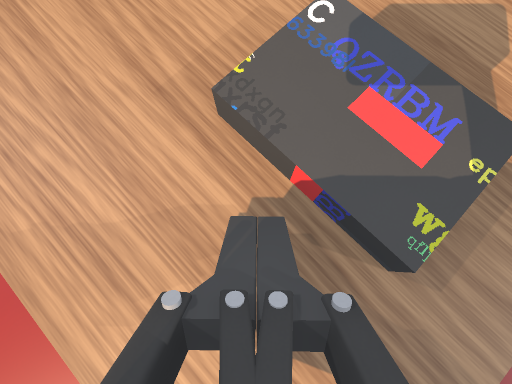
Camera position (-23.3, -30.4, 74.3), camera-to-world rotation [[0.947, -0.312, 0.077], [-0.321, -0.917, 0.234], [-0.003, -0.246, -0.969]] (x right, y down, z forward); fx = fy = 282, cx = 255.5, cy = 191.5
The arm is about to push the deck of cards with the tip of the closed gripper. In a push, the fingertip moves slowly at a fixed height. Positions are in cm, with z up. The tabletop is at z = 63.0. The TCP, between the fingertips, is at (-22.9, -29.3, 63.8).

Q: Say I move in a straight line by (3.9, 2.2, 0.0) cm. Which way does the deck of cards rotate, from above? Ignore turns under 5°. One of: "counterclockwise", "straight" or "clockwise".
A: straight

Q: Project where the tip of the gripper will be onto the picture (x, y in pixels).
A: (330, 146)
